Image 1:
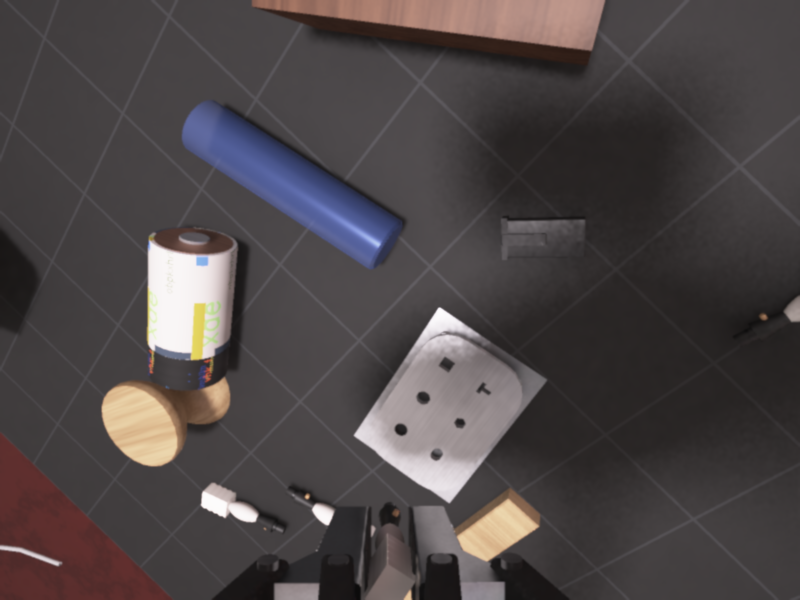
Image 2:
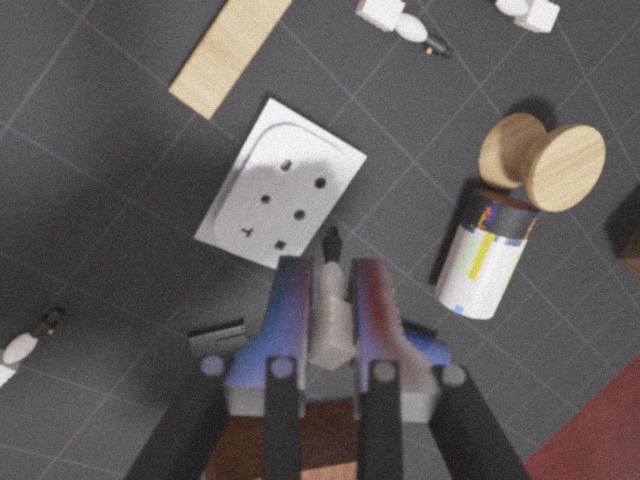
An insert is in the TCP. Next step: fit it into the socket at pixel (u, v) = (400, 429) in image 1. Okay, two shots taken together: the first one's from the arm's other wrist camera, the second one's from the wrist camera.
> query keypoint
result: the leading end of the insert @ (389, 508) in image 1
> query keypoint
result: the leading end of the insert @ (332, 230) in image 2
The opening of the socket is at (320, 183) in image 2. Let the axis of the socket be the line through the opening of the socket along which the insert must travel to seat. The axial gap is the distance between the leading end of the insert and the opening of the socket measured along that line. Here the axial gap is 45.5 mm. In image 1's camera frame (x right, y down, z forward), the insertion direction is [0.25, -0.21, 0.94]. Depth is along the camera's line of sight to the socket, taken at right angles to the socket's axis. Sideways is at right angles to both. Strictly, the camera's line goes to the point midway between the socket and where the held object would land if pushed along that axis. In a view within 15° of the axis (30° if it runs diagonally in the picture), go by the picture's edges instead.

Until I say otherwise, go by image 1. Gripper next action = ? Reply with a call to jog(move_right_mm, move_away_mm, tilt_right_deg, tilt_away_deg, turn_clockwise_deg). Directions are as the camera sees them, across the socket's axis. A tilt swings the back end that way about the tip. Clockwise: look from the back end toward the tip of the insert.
jog(-8.3, -0.4, -8, 18, 0)
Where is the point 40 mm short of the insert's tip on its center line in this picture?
(389, 575)
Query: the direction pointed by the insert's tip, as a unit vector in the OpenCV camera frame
[-0.01, 0.01, 1.00]
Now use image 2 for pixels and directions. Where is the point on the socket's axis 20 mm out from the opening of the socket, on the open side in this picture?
(332, 203)
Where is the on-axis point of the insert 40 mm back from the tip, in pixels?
(331, 336)
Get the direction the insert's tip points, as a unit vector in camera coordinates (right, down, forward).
[0.03, -0.70, 0.71]
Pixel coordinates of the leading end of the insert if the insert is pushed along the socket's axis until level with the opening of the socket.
(303, 176)
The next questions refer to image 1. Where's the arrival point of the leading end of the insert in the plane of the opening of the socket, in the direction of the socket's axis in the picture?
(419, 439)
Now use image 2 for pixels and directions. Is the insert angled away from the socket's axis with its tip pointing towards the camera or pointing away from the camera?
towards
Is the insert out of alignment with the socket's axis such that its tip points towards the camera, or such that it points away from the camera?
towards
